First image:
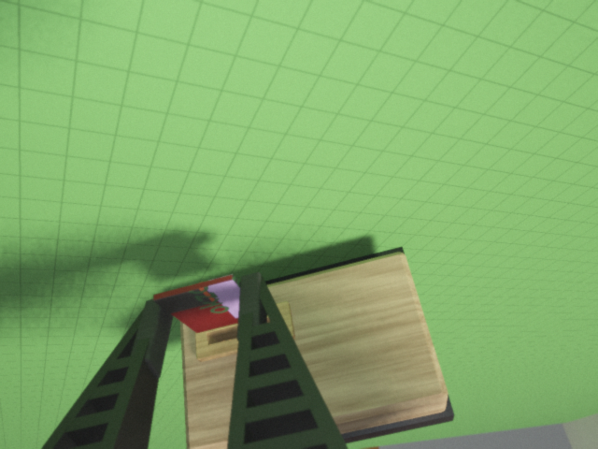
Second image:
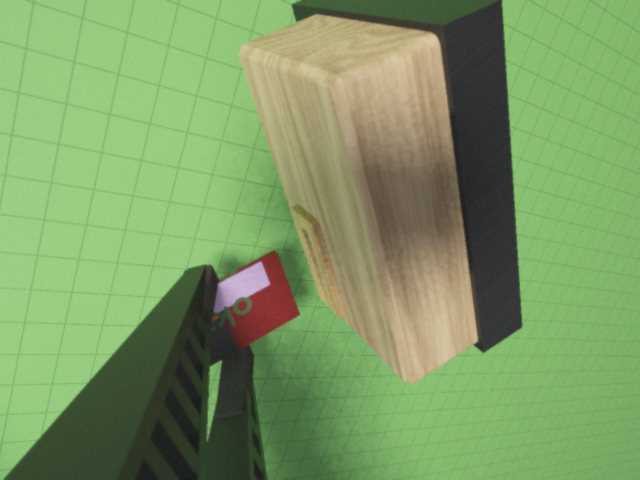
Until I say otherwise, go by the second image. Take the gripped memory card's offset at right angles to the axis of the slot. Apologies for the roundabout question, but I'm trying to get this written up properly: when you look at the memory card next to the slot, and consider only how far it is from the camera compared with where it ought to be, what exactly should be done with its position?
Move it closer to the camera
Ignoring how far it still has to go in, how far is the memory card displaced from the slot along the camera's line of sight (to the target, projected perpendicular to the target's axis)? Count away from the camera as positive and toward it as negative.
+1 mm
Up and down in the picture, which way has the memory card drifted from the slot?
Down
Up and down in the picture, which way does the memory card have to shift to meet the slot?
Up
